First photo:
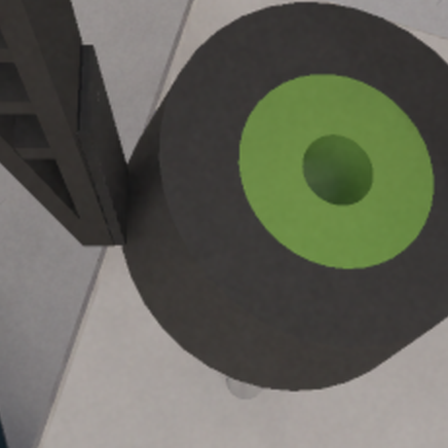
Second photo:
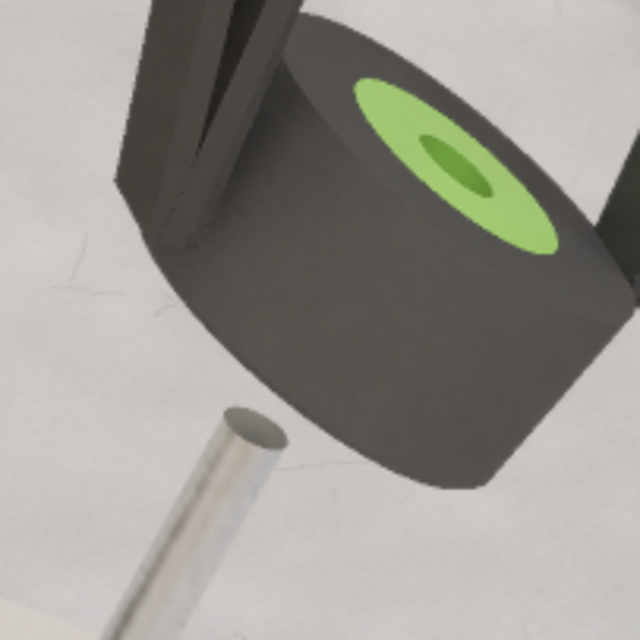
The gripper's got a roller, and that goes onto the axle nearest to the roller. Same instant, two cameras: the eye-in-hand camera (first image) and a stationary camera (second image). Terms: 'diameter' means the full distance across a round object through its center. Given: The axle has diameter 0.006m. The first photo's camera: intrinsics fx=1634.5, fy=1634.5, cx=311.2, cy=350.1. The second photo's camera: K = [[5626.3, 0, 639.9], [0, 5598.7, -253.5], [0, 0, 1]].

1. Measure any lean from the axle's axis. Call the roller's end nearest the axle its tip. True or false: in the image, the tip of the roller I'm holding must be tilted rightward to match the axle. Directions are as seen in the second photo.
True
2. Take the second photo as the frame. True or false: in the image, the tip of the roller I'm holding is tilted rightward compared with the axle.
False
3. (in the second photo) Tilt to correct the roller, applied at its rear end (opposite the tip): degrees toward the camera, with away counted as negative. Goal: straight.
7°
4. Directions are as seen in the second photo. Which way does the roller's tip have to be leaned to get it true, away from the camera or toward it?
Away
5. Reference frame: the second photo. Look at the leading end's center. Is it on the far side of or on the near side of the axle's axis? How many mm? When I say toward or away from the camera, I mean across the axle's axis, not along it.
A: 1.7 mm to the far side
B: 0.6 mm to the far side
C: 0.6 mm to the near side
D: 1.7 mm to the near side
D
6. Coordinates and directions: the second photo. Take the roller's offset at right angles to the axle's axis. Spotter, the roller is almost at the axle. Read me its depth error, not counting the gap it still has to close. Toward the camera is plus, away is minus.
+1.7 mm
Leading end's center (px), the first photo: (280, 231)
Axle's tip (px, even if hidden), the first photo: (279, 249)
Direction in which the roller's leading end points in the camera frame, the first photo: [-0.33, 0.26, 0.91]
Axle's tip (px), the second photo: (256, 428)
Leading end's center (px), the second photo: (310, 337)
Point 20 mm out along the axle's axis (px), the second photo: (363, 235)
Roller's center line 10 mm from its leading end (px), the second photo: (386, 248)
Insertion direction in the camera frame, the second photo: [-0.46, 0.83, 0.30]
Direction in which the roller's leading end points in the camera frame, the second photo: [-0.63, 0.75, 0.17]
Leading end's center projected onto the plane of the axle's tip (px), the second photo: (254, 437)
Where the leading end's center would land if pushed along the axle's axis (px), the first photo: (272, 261)
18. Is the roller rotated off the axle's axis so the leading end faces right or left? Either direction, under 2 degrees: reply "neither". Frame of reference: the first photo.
Left
